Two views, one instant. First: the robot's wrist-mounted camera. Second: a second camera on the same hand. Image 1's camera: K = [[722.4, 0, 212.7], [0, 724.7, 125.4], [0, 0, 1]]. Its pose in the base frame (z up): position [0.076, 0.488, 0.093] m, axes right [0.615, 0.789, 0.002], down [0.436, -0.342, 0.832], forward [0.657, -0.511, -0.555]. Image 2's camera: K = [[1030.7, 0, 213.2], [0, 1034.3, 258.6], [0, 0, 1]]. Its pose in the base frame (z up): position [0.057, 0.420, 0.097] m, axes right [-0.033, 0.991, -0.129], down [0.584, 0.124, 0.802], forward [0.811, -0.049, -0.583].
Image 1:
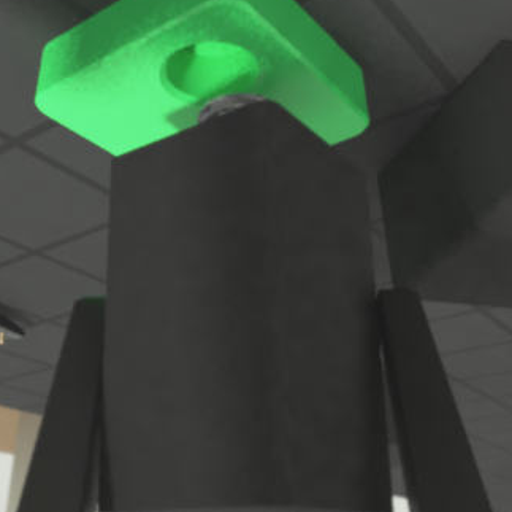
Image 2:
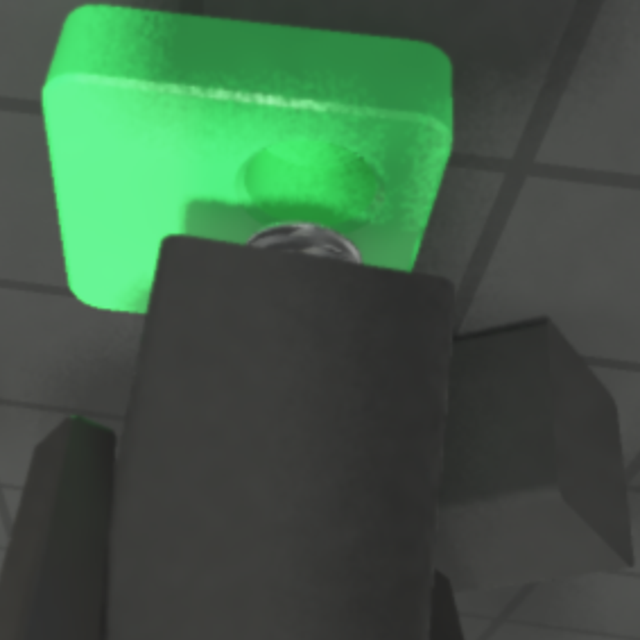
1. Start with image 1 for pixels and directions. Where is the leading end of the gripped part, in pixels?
(240, 113)
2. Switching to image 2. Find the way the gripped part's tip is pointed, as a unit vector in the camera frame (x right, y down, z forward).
[0.16, -0.82, 0.55]
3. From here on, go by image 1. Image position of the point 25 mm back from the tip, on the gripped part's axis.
(242, 241)
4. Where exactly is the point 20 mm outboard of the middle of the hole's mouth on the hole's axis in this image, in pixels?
(212, 173)
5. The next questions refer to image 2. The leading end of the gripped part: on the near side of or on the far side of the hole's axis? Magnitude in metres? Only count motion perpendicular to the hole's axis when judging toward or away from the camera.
0.0080 m to the far side
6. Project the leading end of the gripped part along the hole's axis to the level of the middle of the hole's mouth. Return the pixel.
(305, 230)
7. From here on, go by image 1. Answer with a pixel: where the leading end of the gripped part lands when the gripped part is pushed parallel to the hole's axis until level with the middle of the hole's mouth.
(239, 96)
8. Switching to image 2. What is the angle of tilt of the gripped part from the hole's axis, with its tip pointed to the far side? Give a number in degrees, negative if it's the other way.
-2
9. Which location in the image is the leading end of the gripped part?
(302, 254)
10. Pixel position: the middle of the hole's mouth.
(309, 191)
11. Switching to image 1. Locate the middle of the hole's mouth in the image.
(211, 76)
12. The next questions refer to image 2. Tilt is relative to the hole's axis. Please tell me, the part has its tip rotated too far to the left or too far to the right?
Too far to the right.
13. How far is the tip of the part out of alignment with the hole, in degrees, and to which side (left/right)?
2 degrees, right
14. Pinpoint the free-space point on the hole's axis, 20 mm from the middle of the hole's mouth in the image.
(295, 324)
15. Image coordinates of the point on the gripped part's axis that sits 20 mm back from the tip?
(283, 390)
